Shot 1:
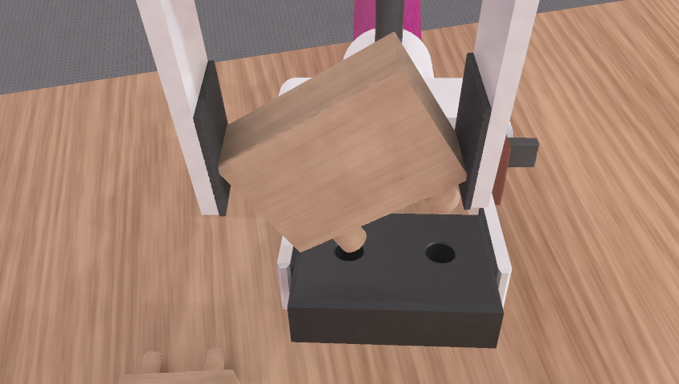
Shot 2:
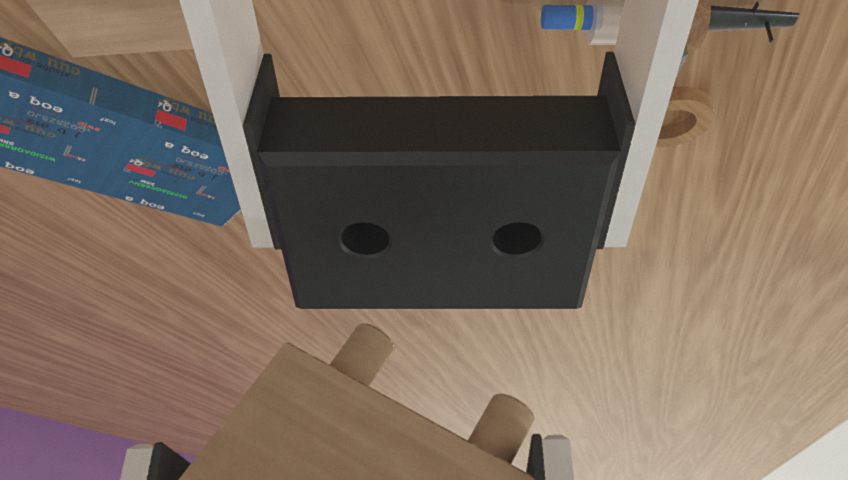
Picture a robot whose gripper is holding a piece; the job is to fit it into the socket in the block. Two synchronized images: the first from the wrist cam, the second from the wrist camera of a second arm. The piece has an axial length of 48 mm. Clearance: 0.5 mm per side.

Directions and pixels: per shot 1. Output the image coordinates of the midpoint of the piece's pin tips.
(399, 222)

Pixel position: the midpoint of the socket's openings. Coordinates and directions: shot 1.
(394, 251)

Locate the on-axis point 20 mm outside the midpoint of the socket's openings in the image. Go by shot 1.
(397, 200)

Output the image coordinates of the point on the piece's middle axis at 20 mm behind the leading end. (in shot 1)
(363, 177)

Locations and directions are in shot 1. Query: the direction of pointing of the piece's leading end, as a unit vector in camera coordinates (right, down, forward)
[0.53, 0.62, 0.58]

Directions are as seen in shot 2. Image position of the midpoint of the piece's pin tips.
(443, 369)

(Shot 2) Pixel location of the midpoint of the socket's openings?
(441, 241)

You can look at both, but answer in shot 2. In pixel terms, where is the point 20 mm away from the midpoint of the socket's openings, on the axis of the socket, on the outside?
(441, 328)

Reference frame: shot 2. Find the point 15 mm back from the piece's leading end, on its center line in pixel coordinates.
(399, 439)

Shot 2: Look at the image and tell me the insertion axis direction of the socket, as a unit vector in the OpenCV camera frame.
[0.01, -0.74, 0.67]

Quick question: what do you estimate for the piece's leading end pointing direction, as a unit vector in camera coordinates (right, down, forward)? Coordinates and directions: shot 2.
[0.51, -0.72, 0.47]

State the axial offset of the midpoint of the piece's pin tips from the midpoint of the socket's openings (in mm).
21.0

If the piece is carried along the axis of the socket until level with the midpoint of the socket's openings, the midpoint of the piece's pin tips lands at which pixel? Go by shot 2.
(442, 279)

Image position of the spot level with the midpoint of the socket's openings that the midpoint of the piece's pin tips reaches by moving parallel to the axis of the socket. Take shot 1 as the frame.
(396, 276)

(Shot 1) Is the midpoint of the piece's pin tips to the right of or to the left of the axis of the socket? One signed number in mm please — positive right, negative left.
+1.0

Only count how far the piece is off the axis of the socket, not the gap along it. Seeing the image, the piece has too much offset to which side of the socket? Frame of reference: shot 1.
The right

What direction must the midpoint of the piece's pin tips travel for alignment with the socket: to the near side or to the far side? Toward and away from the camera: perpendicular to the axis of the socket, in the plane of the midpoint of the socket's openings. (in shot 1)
Far side

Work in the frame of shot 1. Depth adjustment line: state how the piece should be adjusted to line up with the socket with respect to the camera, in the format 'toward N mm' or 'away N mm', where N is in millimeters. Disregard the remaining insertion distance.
away 11.3 mm

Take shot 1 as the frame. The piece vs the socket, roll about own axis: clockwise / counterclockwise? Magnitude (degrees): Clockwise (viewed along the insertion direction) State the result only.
2 degrees counterclockwise

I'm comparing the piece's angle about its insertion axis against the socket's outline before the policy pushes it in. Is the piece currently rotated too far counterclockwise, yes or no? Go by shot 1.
Yes.

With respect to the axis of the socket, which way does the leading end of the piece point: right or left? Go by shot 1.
Right

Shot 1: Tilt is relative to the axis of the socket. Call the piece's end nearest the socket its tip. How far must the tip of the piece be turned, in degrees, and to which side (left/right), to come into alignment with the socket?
30 degrees, left

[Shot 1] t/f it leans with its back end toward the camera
true

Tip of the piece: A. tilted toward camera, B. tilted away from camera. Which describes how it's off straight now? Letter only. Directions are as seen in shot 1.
B

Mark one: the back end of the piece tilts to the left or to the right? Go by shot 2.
left

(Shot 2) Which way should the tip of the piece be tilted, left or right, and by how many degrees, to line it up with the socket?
Left, 30 degrees

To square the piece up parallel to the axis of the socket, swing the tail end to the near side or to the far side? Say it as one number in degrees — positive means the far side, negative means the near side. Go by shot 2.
-8

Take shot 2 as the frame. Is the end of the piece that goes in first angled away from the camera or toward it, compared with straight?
toward
